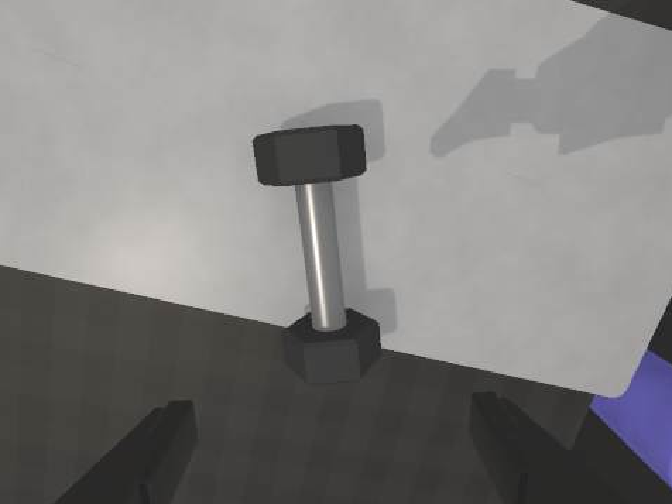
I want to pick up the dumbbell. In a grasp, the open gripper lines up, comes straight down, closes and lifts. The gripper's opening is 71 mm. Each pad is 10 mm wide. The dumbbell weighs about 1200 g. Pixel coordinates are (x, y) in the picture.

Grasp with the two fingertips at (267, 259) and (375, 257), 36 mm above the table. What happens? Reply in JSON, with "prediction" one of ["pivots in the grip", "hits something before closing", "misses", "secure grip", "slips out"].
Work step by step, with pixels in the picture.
Way in: clear.
The fingers overlap it by 6 mm from their tips.
They meet a corner or a slope.
That's too steep for friction to hold.
Answer: {"prediction": "slips out"}
